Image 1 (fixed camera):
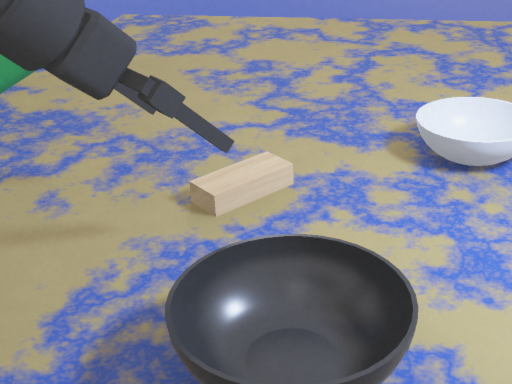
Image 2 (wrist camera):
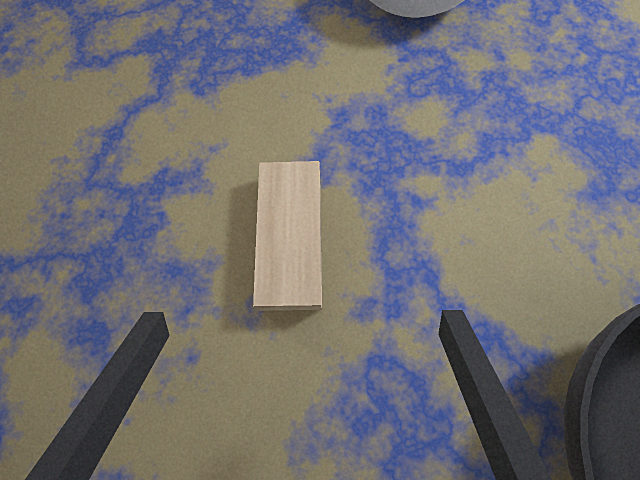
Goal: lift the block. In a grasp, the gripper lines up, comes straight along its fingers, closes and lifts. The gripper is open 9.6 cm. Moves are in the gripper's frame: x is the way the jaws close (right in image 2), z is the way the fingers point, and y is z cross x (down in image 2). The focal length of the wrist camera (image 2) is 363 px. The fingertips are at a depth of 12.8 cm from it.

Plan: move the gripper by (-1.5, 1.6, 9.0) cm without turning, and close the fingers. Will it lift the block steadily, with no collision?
Yes
